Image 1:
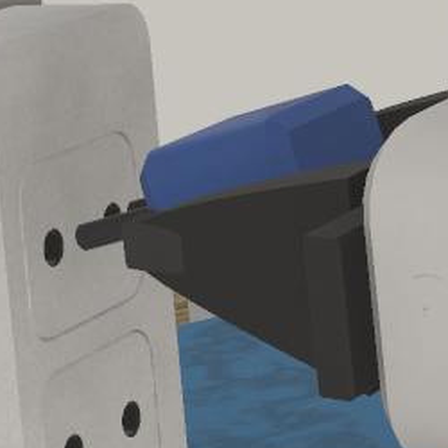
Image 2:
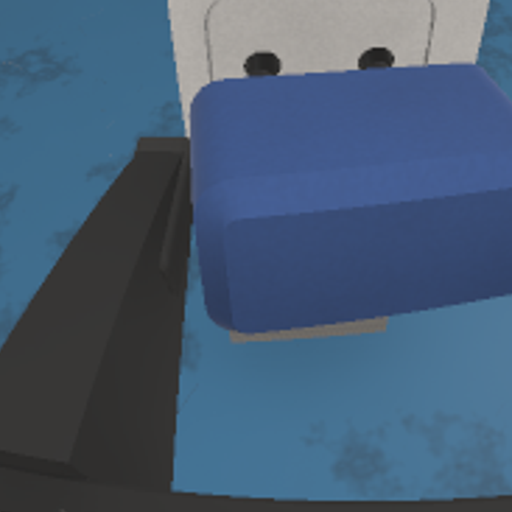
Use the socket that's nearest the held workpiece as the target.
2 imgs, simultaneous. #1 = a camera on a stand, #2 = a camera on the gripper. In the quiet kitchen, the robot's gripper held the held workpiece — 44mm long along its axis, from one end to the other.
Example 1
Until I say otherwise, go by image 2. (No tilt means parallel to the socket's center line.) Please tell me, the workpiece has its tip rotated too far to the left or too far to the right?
Too far to the left.
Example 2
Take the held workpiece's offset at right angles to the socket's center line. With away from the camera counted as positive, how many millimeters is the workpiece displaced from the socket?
-1.8 mm
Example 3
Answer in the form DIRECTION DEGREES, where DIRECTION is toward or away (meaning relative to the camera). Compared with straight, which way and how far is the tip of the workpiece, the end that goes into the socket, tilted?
away 14
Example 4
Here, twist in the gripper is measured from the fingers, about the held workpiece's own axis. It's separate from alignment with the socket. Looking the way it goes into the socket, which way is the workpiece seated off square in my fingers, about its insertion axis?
Clockwise
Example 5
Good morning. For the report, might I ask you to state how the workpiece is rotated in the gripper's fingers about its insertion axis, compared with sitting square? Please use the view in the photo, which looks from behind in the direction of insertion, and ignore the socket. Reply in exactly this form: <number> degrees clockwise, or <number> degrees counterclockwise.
2 degrees clockwise
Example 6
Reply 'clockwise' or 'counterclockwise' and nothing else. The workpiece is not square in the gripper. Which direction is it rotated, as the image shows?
clockwise
